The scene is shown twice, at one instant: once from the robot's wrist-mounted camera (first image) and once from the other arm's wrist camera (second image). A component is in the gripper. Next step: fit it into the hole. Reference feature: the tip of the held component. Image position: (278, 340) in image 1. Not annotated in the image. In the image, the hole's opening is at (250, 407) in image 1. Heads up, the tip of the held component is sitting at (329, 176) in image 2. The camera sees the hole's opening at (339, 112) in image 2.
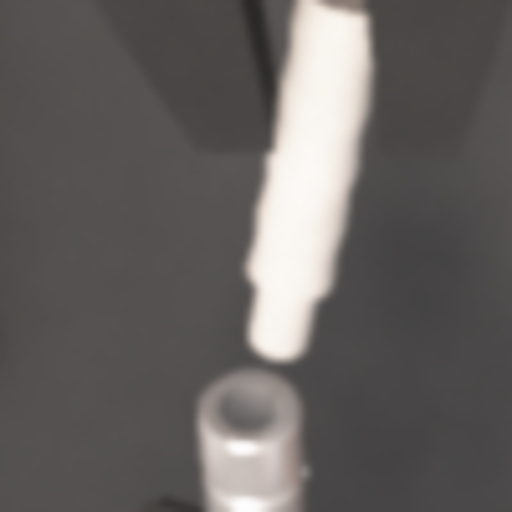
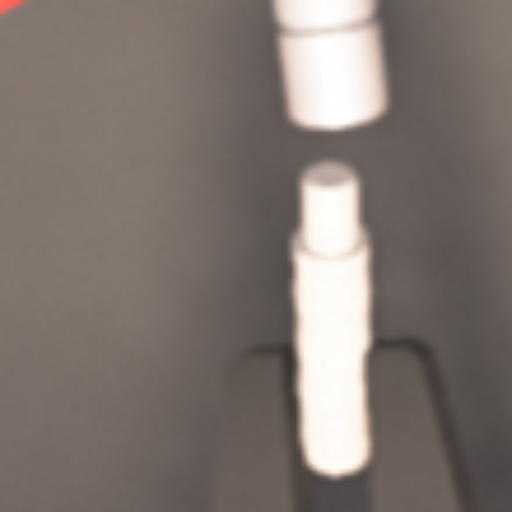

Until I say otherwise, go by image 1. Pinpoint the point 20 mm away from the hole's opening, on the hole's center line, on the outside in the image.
(240, 268)
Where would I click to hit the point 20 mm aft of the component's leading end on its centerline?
(312, 162)
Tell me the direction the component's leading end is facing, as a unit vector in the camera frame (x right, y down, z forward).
[-0.25, 0.74, 0.62]
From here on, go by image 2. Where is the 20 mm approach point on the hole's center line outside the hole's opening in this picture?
(363, 297)
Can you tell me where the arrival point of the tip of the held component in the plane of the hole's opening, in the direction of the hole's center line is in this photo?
(319, 106)
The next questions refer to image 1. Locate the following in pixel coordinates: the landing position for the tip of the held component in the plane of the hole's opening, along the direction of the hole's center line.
(280, 390)
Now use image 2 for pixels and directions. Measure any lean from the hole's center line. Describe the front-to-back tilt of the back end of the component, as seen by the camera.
Leaning away from the camera
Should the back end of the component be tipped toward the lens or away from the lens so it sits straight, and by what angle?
Toward the lens, 15°
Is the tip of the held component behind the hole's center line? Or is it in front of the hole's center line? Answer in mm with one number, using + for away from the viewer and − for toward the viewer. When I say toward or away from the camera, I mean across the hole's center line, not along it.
2.9
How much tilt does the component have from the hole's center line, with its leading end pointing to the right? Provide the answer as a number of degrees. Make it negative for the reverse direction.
5
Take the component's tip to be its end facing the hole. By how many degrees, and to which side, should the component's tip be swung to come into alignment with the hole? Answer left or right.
5 degrees, left
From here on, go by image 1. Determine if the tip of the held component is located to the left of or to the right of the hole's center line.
right
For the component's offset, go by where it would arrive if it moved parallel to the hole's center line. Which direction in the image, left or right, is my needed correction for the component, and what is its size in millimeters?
Left, 2.9 mm
